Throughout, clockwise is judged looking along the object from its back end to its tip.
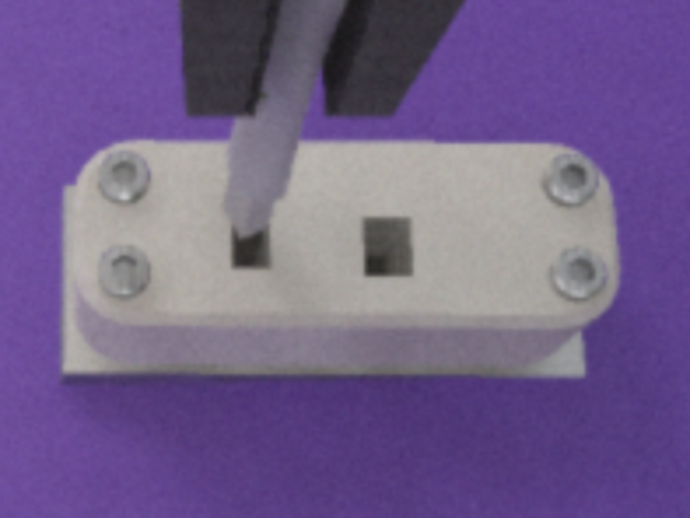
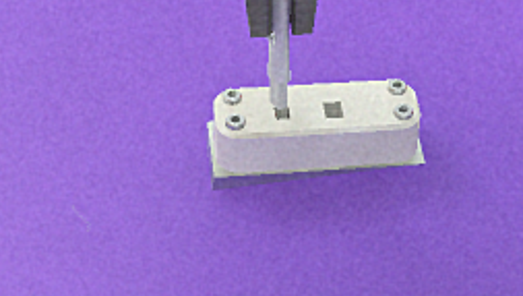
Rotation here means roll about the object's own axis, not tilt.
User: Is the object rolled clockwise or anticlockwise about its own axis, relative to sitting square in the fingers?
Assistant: anticlockwise
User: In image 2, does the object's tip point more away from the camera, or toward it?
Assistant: away
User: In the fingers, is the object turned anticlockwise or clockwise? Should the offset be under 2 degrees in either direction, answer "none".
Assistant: anticlockwise
